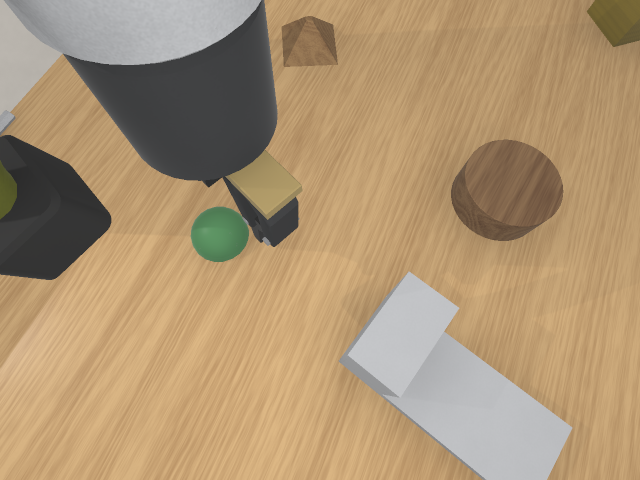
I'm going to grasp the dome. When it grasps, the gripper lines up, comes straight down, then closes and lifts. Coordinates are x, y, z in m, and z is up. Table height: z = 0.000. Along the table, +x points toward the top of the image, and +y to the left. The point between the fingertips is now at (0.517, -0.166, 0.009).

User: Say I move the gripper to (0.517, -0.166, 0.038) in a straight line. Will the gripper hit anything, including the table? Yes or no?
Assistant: No
